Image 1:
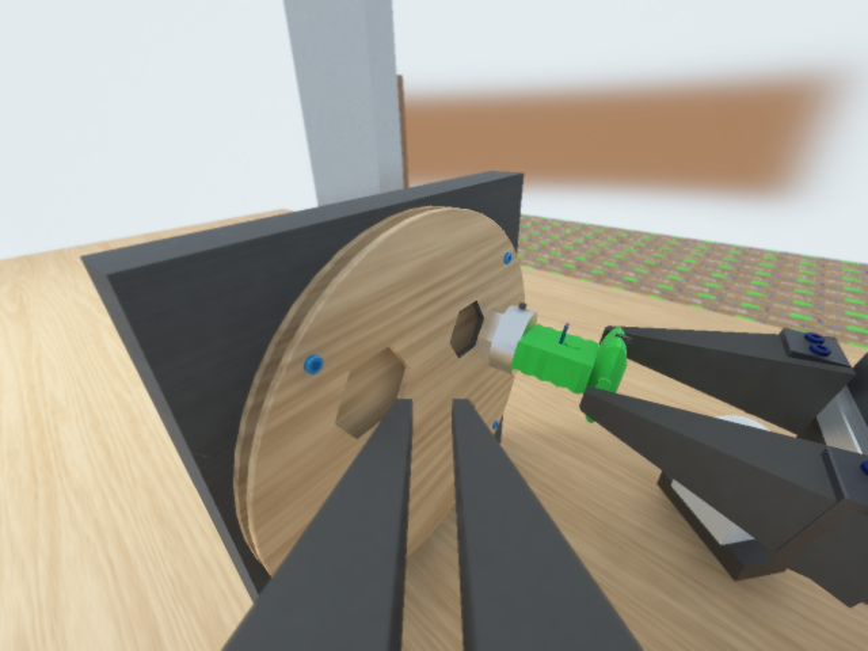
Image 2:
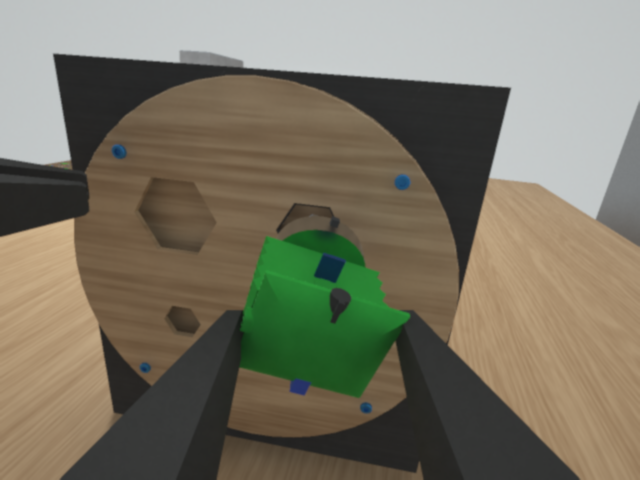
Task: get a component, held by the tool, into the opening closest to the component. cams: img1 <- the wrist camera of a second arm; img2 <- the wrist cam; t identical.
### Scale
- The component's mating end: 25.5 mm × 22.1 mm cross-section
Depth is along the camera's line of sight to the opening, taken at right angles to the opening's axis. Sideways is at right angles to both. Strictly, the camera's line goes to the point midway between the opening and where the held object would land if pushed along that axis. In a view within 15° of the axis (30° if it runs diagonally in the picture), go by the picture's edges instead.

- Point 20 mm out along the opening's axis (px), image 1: x=507, y=343
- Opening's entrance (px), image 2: x=310, y=234
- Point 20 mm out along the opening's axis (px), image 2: x=299, y=254
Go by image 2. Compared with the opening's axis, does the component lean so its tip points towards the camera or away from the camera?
Towards
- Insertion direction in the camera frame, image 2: [0.16, -0.35, 0.92]
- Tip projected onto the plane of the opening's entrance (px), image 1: x=473, y=326
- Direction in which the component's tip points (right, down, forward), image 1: [-0.87, -0.31, 0.38]
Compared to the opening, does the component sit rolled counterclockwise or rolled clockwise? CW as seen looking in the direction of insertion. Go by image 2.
Clockwise
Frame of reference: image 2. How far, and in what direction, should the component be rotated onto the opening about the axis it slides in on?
16.4 degrees counterclockwise
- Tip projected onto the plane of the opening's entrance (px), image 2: x=321, y=236
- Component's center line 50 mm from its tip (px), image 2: x=317, y=337
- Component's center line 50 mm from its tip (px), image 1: x=603, y=370
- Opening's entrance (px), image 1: x=467, y=329
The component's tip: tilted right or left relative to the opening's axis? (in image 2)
Left
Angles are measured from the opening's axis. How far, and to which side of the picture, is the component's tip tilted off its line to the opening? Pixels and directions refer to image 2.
11.2° to the left
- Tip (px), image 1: x=487, y=330
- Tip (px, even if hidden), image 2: x=318, y=243
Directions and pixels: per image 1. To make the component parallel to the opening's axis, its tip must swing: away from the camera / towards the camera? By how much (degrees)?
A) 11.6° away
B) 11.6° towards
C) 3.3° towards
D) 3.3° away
A
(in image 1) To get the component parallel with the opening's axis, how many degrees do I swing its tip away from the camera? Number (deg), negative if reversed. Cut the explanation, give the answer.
11.6
